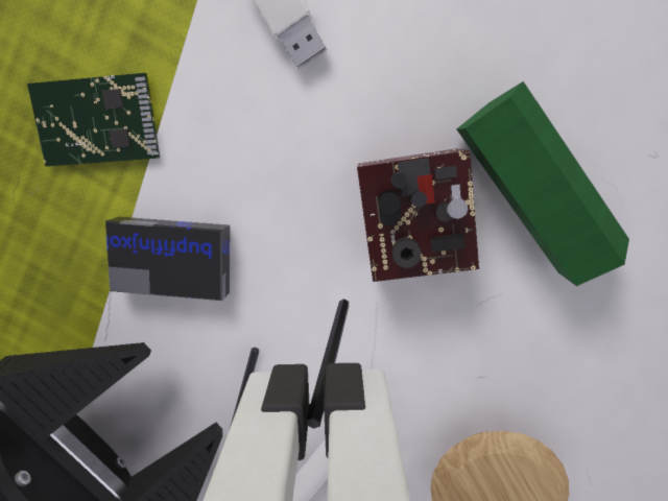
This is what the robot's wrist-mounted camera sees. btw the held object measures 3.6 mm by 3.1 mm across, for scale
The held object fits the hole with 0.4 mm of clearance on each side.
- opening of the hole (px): (406, 254)
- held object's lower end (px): (344, 303)
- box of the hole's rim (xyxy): [400, 248, 413, 260]
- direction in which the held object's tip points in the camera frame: [0.16, -0.44, 0.88]
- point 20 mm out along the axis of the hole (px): (412, 272)
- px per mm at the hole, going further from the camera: 3.0
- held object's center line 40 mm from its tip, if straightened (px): (335, 363)
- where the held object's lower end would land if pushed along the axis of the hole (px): (345, 294)
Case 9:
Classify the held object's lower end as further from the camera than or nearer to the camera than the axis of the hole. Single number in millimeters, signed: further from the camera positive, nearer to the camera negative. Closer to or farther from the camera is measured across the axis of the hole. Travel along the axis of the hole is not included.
12.9
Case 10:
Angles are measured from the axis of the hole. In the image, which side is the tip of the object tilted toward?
Right
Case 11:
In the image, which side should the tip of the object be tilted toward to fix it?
Left
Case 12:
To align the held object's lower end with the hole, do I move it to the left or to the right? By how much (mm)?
right, 20.6 mm
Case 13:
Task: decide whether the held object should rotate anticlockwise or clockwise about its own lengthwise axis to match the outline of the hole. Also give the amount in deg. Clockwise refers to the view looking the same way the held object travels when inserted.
anticlockwise, 7.2 degrees
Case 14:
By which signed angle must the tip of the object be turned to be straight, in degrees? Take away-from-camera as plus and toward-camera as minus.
+12.1°
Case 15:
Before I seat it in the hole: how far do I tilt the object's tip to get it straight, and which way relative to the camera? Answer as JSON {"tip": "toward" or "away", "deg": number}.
{"tip": "away", "deg": 12.1}
